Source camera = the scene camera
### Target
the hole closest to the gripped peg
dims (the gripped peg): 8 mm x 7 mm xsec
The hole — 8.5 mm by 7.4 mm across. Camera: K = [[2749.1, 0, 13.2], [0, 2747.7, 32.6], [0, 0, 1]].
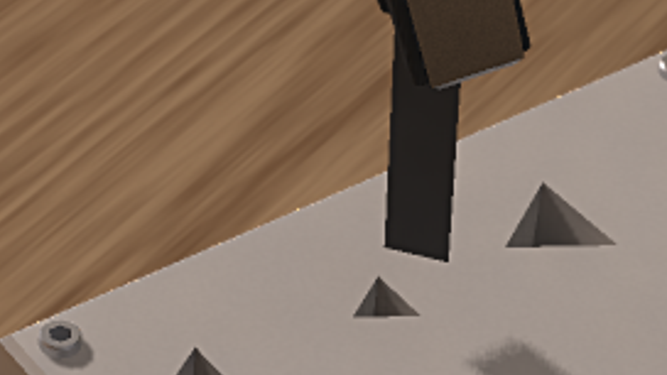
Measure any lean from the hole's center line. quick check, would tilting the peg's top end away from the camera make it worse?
no
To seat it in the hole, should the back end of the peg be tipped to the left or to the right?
right
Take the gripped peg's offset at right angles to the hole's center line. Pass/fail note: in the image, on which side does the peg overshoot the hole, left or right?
Right
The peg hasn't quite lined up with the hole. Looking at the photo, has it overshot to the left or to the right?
It has overshot to the right.
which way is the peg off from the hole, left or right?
right
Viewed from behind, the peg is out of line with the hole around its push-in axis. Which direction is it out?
Clockwise
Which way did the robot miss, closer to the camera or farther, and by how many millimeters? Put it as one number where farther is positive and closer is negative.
+2.1 mm
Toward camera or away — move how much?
2.1 mm toward the camera.
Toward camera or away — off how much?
2.1 mm away from the camera.
